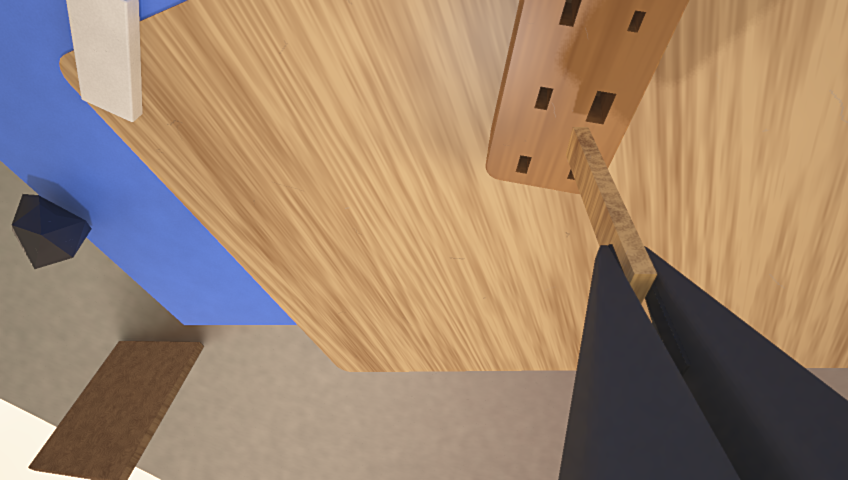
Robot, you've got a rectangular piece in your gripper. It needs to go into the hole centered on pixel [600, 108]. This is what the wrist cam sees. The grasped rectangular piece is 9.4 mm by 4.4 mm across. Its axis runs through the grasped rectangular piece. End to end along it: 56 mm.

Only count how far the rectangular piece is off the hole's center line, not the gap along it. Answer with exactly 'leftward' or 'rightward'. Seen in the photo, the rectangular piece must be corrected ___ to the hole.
rightward
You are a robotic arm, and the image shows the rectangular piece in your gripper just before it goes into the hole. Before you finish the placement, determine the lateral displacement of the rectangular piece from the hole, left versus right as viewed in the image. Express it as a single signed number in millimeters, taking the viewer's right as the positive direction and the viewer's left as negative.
-7.6 mm
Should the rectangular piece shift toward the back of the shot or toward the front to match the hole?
Toward the front
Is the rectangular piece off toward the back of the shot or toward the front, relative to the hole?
Toward the back
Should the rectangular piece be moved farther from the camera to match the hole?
No
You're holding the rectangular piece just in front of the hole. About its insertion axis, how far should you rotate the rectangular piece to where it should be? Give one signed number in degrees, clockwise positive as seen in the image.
+5°
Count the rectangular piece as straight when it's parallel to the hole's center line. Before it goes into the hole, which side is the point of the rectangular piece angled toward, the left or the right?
It's angled toward the left.
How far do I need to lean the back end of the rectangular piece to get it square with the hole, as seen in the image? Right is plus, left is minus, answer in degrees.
-10°
